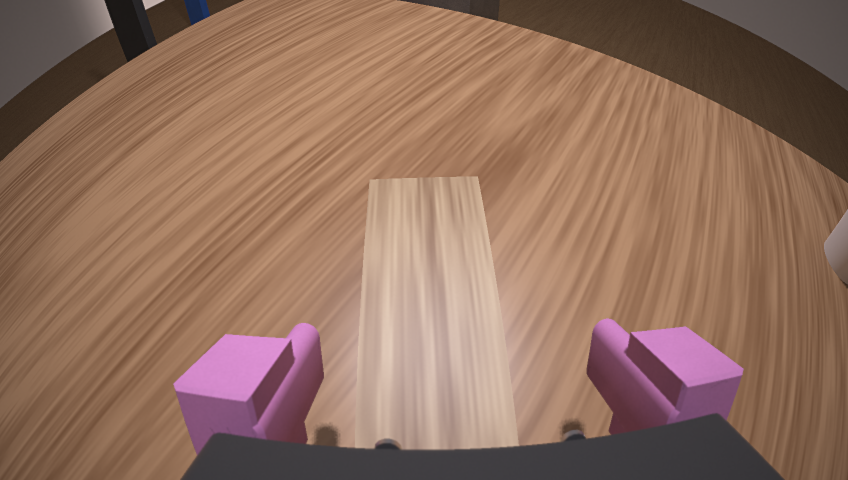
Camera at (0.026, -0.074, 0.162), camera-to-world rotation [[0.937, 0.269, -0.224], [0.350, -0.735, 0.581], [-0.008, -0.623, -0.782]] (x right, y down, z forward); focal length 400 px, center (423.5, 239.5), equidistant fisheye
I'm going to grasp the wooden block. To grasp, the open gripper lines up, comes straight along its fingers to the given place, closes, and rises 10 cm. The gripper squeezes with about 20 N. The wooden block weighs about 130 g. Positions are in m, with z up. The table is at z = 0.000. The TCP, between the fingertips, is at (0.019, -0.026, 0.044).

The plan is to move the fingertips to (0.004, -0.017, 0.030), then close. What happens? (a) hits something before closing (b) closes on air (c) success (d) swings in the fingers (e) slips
c

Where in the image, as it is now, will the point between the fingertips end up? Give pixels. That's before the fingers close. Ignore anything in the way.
(425, 335)

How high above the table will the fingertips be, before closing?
0.030 m
